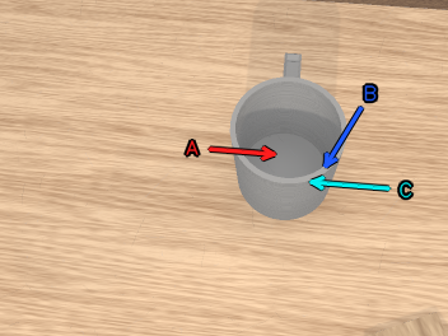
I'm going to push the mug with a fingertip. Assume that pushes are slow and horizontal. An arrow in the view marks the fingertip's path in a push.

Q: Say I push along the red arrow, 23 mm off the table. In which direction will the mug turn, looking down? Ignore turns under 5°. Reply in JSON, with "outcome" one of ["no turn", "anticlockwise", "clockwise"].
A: {"outcome": "no turn"}
